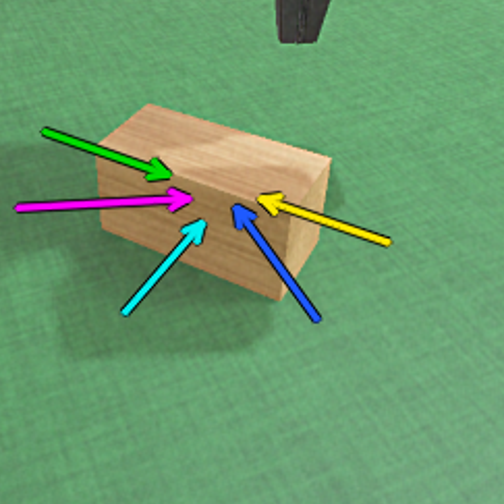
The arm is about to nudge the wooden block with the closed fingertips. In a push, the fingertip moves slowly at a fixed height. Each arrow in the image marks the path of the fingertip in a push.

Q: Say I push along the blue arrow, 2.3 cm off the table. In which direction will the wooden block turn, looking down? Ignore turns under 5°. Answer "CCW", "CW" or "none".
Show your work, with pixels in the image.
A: The push goes from (316, 319) to (236, 208).
In the image, it goes mostly up.
The center of mass is at (209, 195).
The push's line passes right of the center of mass.
Pushing up, right of the center of mass, turns it counterclockwise.
Answer: CCW
